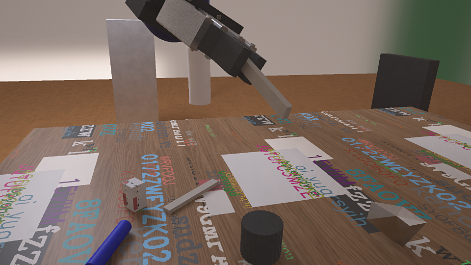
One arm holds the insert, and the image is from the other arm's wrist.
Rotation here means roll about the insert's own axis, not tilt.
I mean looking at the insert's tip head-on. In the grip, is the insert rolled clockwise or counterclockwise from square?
Counterclockwise

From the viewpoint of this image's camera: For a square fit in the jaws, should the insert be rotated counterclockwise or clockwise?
Clockwise

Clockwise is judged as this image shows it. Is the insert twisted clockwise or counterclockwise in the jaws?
Counterclockwise

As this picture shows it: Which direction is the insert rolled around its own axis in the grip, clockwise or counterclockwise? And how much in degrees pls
Counterclockwise, 27.8 deg
